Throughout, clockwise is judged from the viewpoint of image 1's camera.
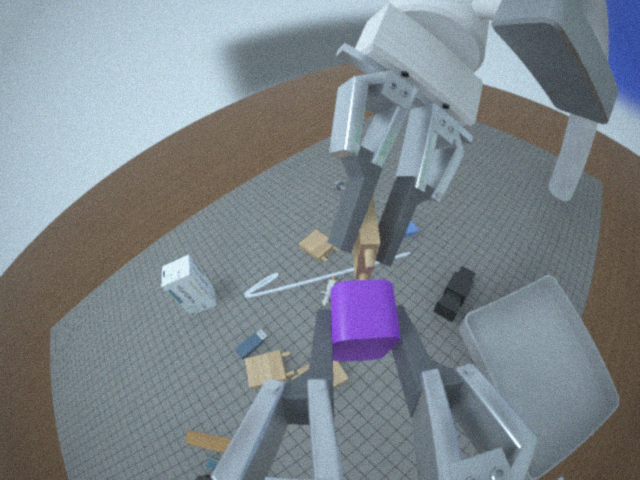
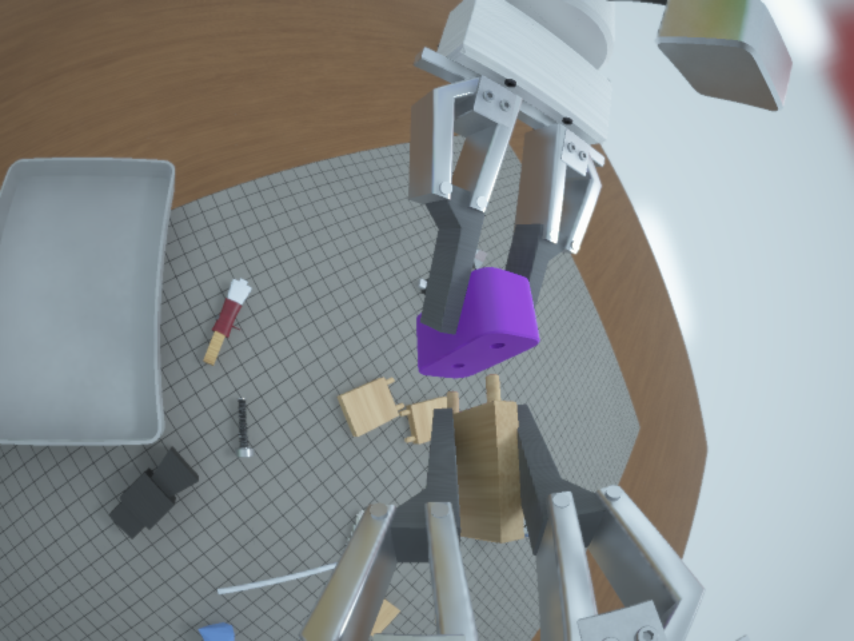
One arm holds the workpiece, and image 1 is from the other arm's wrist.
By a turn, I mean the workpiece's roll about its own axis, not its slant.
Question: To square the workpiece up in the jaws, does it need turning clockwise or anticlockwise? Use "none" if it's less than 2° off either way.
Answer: Clockwise
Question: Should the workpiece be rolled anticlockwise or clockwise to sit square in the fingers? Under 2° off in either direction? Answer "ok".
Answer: Clockwise
